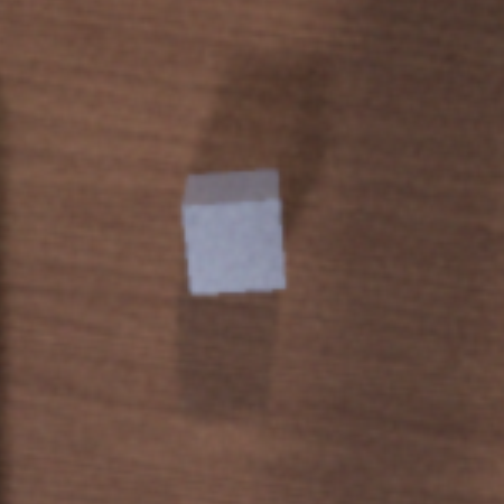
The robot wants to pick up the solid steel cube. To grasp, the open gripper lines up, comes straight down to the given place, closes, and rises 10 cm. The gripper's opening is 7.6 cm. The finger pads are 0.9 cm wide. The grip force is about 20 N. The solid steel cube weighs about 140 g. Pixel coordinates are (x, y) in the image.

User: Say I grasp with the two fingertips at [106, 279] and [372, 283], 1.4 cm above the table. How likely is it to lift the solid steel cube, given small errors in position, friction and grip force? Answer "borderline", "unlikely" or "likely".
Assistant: borderline
